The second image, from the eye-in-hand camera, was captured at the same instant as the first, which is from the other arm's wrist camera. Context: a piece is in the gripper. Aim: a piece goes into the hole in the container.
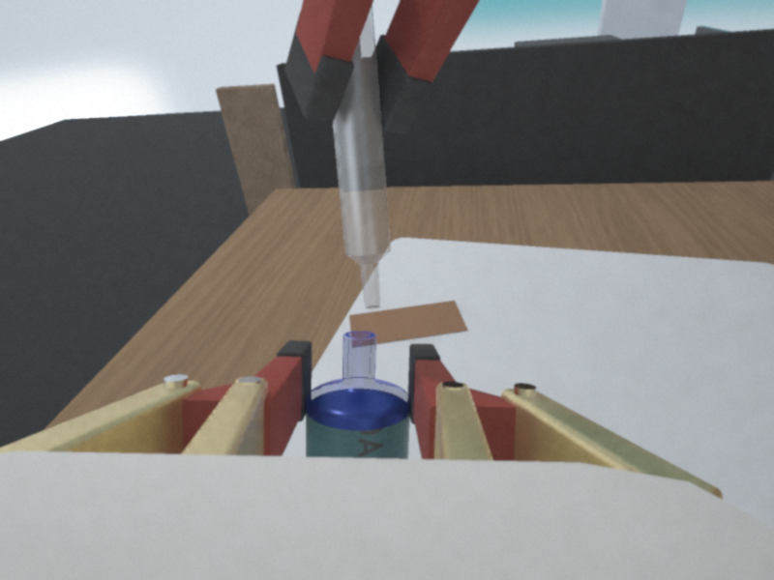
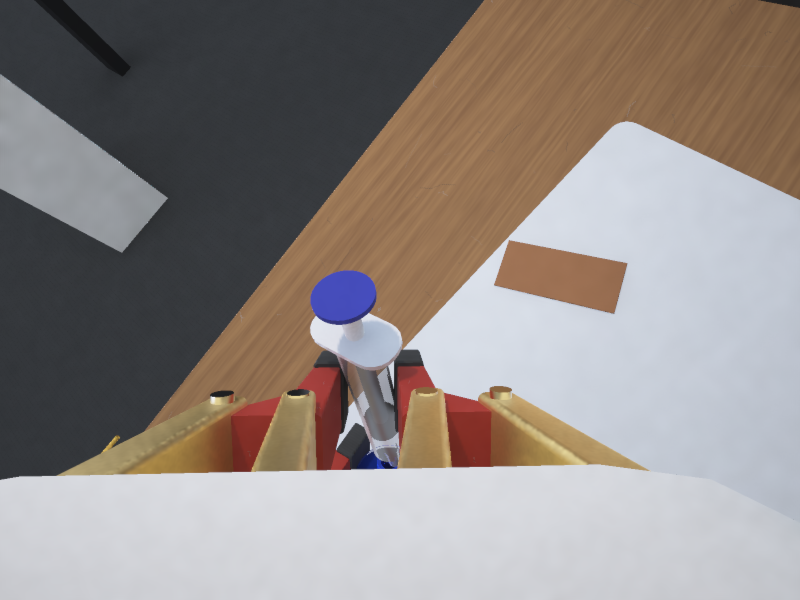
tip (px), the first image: [372, 307]
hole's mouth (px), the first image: [359, 334]
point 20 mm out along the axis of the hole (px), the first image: [361, 266]
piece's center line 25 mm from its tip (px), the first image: [365, 219]
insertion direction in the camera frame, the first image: [-0.03, 0.99, 0.14]
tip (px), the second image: [394, 461]
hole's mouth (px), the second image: [388, 461]
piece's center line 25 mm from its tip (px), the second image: [386, 434]
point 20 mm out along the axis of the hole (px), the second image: [388, 440]
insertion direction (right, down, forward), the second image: [-0.01, 0.65, 0.76]
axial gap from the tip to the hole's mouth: 0.0084 m
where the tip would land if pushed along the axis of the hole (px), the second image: [394, 469]
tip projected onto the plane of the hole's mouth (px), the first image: [372, 336]
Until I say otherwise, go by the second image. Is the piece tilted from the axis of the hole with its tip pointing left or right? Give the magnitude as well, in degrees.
7 degrees right
